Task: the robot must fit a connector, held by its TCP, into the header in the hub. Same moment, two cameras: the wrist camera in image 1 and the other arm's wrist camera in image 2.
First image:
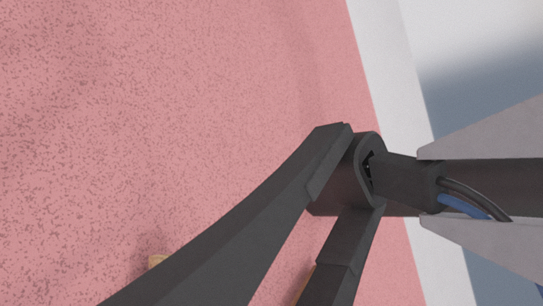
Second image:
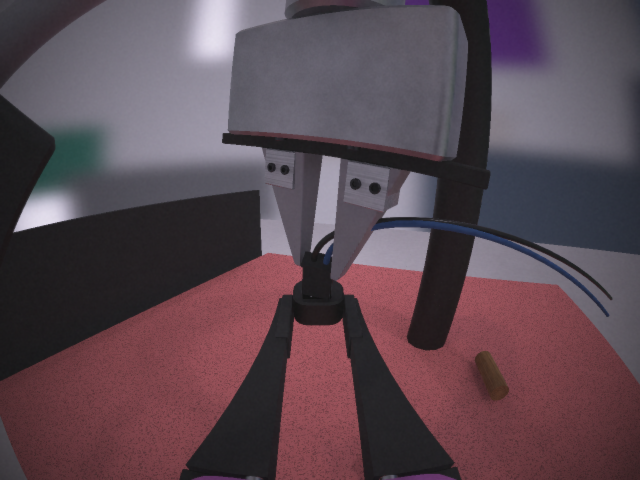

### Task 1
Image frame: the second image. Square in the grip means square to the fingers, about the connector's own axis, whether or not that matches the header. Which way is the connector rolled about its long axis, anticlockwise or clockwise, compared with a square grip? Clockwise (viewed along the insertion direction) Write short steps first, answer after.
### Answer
Across its tip, its midline runs from (303, 287) to (330, 293)
Square in the fingers, that would run from (305, 284) to (328, 297)
So it's rolled about 21° anticlockwise
So: Anticlockwise

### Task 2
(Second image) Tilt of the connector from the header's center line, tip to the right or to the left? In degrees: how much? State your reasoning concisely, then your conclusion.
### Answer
Tip at (316, 290)
20 mm back along its center line: (319, 266)
If it were straight, that would be at (316, 259)
The difference has a component of 2.6 px to the right
At about 2.03 px/mm, that's 2.6 / 2.03 = 1.3 mm
Its back end leans asin(1.3 / 20) = 4° that way, so its tip points to the left
So: 4 degrees left

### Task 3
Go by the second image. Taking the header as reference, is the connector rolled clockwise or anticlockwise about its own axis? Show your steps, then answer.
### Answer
Across its tip, its midline runs from (303, 287) to (330, 293)
Matched to the header, that would run from (302, 290) to (330, 291)
So it's rolled about 12° clockwise
So: Clockwise

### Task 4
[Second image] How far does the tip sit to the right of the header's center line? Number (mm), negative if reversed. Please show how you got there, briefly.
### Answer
Tip at (316, 290), header at (316, 293)
Gap along the axis ≈ 1.9 mm
Pushed straight in, it lands at (316, 293)
Its miss has a component of 0.1 px to the left
Scale that way ≈ 1.85 px/mm
Offset = 0.1 / 1.85 = 0.1 mm
So: -0.1

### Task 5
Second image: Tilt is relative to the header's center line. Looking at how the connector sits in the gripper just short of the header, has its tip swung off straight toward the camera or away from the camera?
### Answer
Its tip has swung 16° away from the camera.

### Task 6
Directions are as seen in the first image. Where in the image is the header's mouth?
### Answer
(374, 172)

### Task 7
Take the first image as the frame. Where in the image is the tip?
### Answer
(378, 172)

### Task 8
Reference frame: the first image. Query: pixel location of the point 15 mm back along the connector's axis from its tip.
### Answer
(414, 182)

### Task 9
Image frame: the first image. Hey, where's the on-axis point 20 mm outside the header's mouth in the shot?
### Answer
(428, 172)

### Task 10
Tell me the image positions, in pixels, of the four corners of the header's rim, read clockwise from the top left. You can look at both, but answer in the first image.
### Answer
(371, 148), (386, 181), (376, 196), (361, 163)

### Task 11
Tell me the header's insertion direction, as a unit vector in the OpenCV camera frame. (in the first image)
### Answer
[-0.66, 0.04, 0.75]

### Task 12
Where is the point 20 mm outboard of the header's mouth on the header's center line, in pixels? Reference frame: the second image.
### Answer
(316, 262)

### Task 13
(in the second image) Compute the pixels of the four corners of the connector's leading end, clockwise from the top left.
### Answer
(305, 282), (331, 287), (328, 300), (301, 294)

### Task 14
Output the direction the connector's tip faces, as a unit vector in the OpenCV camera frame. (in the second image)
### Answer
[-0.06, 0.72, 0.69]

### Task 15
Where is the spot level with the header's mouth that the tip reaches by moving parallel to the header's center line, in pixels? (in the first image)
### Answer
(374, 172)
